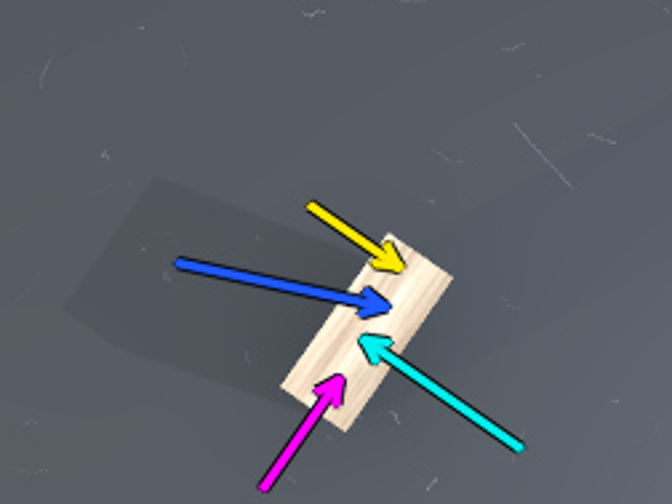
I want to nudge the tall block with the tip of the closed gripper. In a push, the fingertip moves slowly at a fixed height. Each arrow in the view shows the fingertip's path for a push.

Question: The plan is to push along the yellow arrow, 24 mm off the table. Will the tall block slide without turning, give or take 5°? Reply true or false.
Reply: false
